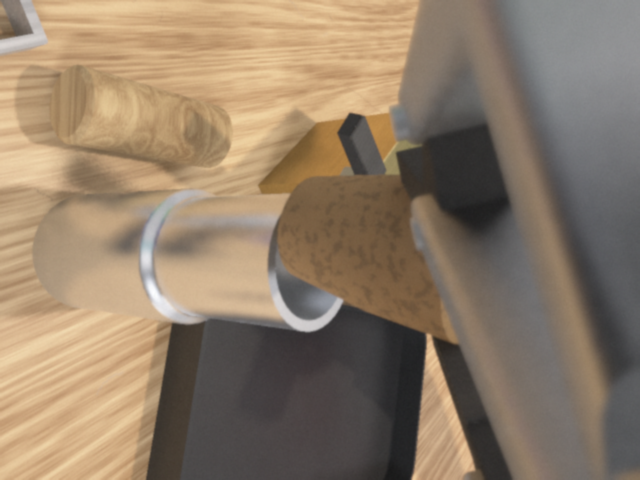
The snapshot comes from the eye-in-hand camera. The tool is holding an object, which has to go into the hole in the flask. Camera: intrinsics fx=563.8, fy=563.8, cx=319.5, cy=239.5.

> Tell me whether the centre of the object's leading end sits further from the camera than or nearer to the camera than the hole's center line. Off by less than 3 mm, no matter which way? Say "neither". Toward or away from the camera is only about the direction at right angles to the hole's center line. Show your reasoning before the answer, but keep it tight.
Leading end at (311, 227), hole at (313, 261)
Gap along the axis ≈ 8.3 mm
Pushed straight in, it lands at (285, 227)
Its miss has a component of 28.6 px nearer to the camera
Scale that way ≈ 2.29 px/mm
Offset = 28.6 / 2.29 = 12.5 mm
So: Nearer

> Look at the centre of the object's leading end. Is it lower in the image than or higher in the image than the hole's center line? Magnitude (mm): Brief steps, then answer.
Leading end at (311, 227), hole at (313, 261)
Gap along the axis ≈ 8.3 mm
Pushed straight in, it lands at (285, 227)
Its miss has a component of 33.8 px toward the top of the picture
Scale that way ≈ 3.7 px/mm
Offset = 33.8 / 3.7 = 9.1 mm
So: Higher, 9.1 mm

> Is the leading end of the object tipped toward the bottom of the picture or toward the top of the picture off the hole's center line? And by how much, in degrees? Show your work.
Leading end at (311, 227)
30 mm back along its center line: (417, 251)
If it were straight, that would be at (419, 227)
The difference has a component of 23.5 px toward the bottom of the picture
At about 4.5 px/mm, that's 23.5 / 4.5 = 5.2 mm
Its tail end leans asin(5.2 / 30) = 10° that way, so its leading end points toward the top of the picture
So: Up, 10°

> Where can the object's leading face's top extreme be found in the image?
(319, 176)

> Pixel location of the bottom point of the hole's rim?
(312, 320)

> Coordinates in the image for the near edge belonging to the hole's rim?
(275, 262)

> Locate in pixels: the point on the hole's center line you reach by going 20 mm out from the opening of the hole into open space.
(375, 264)

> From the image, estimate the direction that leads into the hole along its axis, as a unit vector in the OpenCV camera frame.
[-0.81, -0.02, 0.59]

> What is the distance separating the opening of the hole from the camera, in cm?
15.8 cm

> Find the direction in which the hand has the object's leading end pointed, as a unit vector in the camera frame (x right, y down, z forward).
[-0.80, -0.19, 0.57]

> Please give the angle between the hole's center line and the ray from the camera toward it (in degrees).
53°
